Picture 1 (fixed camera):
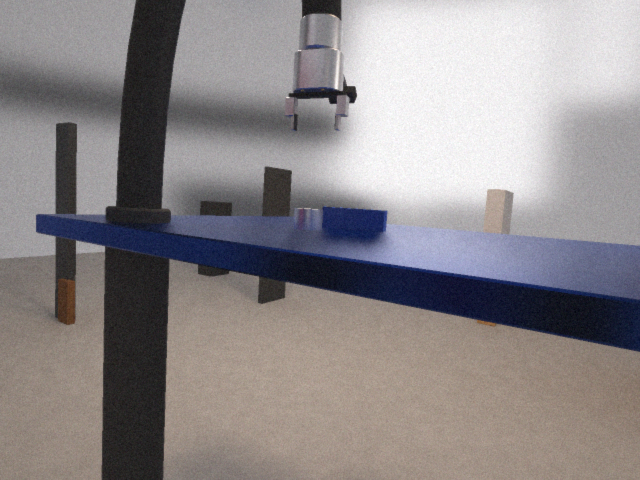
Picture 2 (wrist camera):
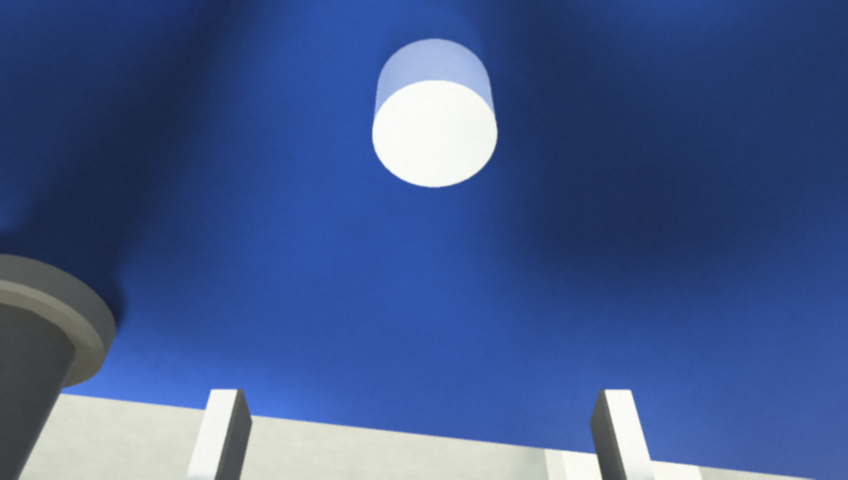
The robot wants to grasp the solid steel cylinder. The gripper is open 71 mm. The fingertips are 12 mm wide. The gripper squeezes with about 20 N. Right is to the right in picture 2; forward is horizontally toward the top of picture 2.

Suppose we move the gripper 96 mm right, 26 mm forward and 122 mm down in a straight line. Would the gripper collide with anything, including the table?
No.
